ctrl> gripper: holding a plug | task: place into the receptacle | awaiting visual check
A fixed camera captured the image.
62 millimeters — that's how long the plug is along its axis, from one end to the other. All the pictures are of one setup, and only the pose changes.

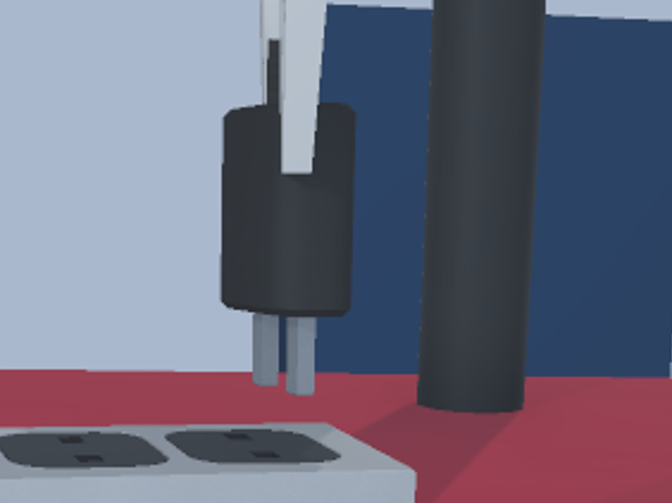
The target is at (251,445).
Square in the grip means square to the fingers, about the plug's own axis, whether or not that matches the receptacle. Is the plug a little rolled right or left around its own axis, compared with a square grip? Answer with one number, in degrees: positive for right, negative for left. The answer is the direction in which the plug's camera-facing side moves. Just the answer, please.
16
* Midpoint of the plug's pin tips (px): (281,390)
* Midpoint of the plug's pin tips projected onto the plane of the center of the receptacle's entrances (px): (280,439)

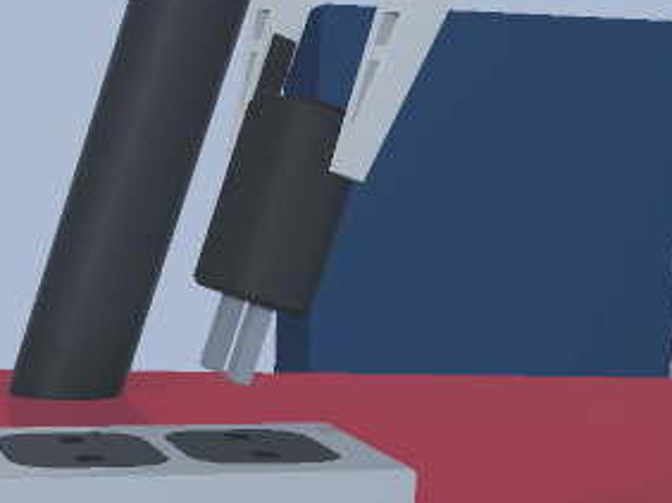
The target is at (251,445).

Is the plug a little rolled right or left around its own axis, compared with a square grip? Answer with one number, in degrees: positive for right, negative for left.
-10
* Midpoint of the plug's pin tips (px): (223,376)
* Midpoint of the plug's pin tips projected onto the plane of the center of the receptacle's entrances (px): (221,437)

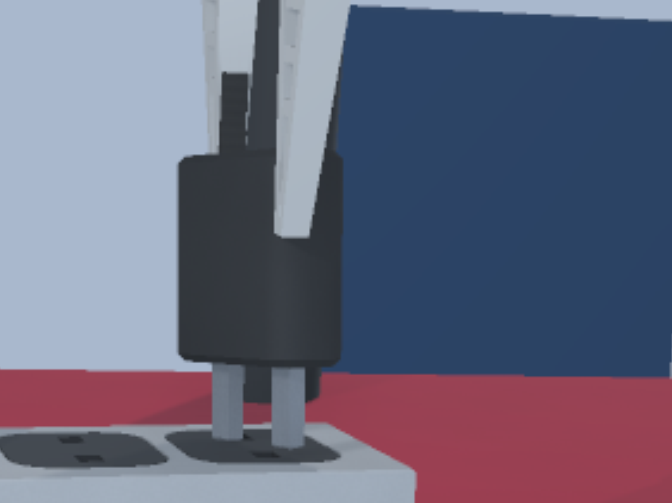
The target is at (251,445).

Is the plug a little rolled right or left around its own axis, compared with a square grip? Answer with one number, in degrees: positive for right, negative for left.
20
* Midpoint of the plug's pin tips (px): (257,443)
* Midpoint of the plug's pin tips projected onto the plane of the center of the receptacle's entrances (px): (256,449)

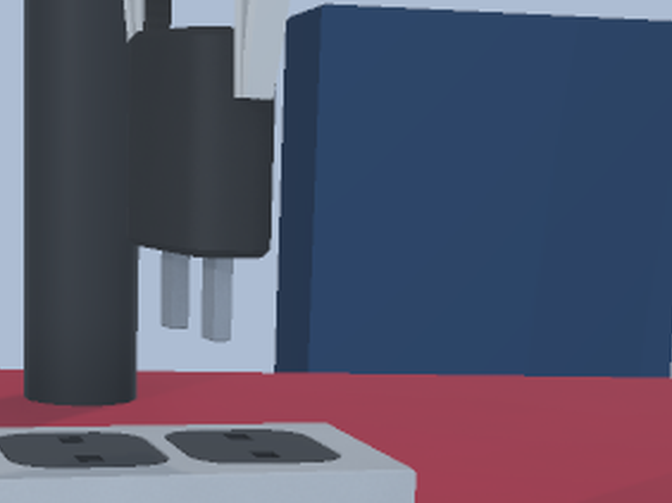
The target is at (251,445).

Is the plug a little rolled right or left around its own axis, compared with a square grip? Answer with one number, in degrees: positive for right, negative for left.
-1
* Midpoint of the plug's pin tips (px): (194,333)
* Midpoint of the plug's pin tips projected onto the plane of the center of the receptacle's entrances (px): (192,451)

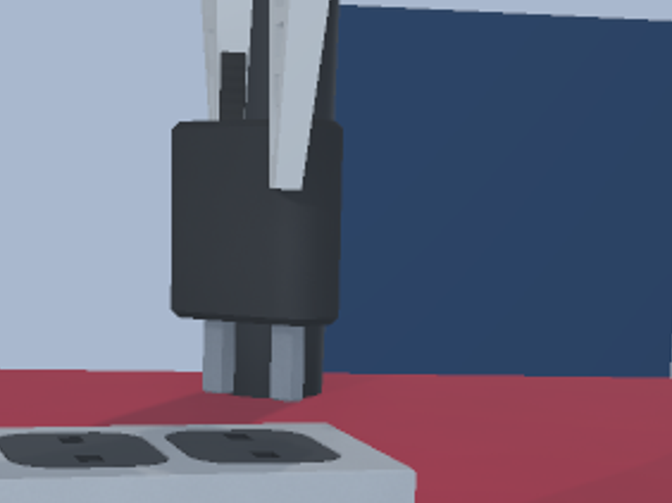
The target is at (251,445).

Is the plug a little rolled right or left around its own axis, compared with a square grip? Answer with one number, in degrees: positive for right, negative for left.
30
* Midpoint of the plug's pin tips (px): (251,396)
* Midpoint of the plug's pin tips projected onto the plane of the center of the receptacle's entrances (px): (250,430)

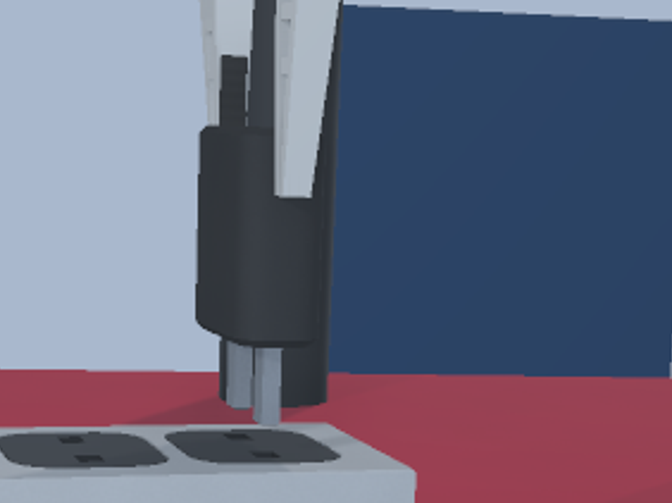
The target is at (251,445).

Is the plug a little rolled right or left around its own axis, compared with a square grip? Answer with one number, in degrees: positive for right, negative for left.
0
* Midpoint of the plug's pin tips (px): (252,415)
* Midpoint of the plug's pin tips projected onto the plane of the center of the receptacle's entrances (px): (251,445)

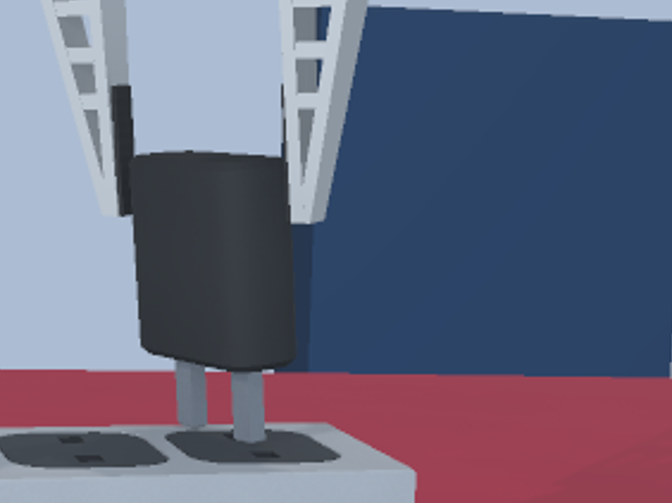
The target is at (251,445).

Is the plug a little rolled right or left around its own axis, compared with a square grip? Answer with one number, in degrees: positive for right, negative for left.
-20
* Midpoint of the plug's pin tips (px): (220,432)
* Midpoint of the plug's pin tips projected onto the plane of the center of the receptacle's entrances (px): (220,434)

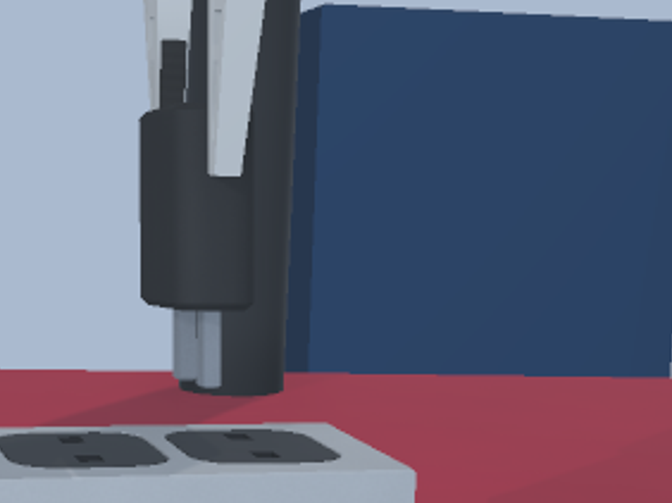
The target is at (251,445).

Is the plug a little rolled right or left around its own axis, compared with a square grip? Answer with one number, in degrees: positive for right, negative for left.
0
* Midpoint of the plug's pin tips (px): (196,383)
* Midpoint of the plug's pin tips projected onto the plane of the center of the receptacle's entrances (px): (195,427)
